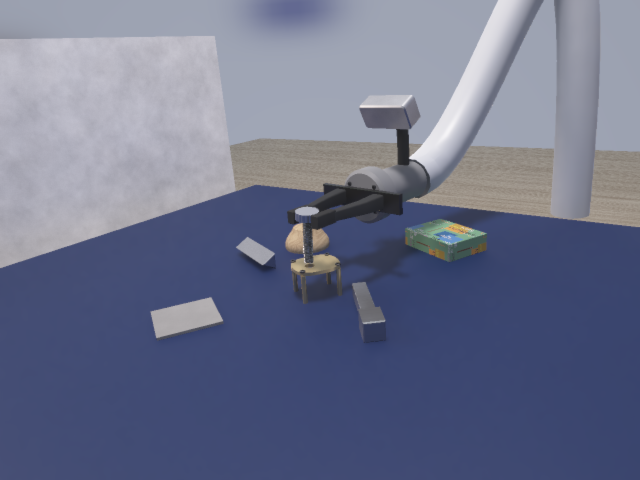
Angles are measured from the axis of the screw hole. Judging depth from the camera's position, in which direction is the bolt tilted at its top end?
Toward the camera's position

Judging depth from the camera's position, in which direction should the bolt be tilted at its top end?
Away from the camera's position

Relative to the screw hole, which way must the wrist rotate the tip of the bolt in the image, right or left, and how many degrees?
Right, 2.9 degrees

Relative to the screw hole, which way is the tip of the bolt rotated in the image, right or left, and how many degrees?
Left, 2.9 degrees
